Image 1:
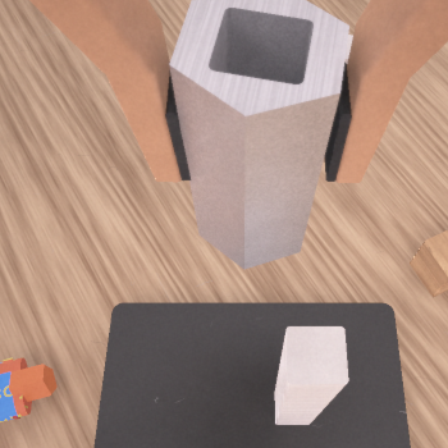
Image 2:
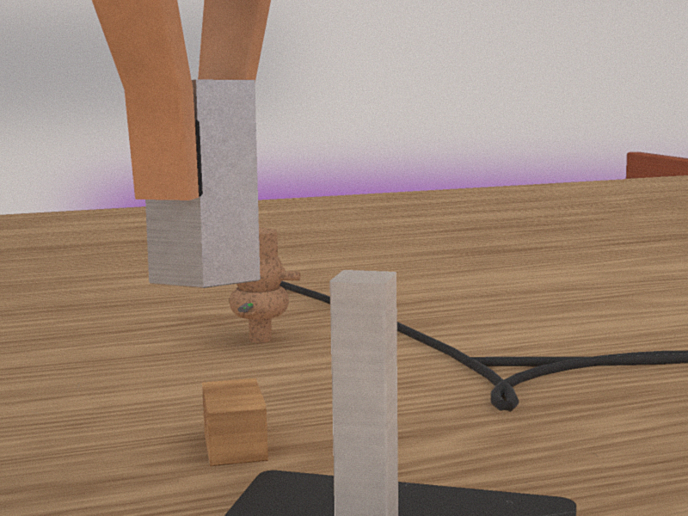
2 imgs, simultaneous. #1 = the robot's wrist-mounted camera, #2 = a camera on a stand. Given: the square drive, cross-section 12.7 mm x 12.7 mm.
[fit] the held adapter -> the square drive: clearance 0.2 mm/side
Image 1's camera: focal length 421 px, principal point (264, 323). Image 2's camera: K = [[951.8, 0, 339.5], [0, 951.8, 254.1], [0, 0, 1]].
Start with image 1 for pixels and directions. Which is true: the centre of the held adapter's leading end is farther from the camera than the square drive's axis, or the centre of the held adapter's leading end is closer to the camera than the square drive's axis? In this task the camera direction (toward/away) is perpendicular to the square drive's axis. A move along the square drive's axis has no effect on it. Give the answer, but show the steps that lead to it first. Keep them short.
Image 1: leading end at (254, 219), square drive at (316, 354)
Image 2: leading end at (206, 276), square drive at (363, 276)
Let g be the gap along the axis, d the offset away from image 1's camera, and s the offset to the right in image 1
s ≈ -17.5 mm
In image 1 it looks 22.4 mm out along the axis: 0.31 g + 0.9 d + 0.3 s = 22.4
In image 2 it looks 0.4 mm out along the axis: 0.98 g + 0.08 d + 0.2 s = 0.4
Solving: g = 1.5 mm, d = 30.2 mm
Final answer: farther
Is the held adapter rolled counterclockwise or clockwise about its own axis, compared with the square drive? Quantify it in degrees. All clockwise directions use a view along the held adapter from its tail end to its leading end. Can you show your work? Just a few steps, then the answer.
Across its leading end, its midline runs from (205, 211) to (303, 228)
Matched to the square drive, that would run from (204, 218) to (304, 221)
So it's rolled about 10° clockwise
Final answer: 10 deg clockwise
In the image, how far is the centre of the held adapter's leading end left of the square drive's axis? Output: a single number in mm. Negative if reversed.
+17.5
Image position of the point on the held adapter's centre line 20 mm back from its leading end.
(257, 158)
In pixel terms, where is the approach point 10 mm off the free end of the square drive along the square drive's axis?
(323, 339)
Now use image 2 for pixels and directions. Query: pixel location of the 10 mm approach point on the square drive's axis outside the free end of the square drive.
(363, 232)
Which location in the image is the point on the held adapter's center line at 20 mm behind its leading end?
(203, 185)
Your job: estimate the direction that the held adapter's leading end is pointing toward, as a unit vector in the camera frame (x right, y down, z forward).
[0.01, 0.99, 0.16]
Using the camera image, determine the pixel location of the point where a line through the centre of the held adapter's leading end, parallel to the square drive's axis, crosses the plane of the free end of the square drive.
(206, 284)
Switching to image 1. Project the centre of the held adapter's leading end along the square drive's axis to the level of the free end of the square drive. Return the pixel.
(254, 223)
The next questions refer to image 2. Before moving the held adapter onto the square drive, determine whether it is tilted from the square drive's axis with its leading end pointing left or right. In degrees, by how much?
1 deg left
